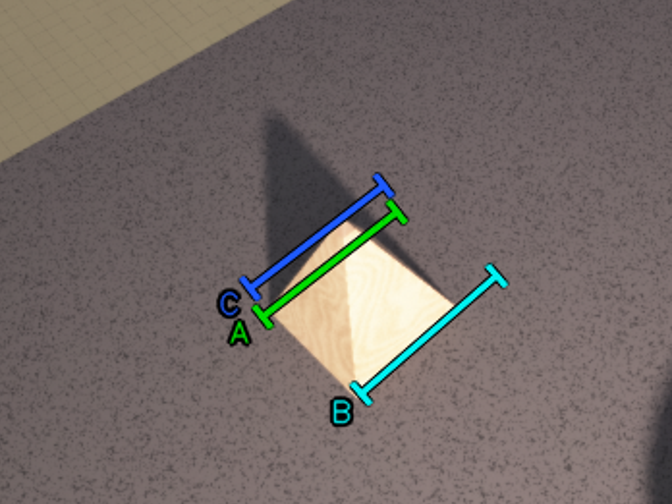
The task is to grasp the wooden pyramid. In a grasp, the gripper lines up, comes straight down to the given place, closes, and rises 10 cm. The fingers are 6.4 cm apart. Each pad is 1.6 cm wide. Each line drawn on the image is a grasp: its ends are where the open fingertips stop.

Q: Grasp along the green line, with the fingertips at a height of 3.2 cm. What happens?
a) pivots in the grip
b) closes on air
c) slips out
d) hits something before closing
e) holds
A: e
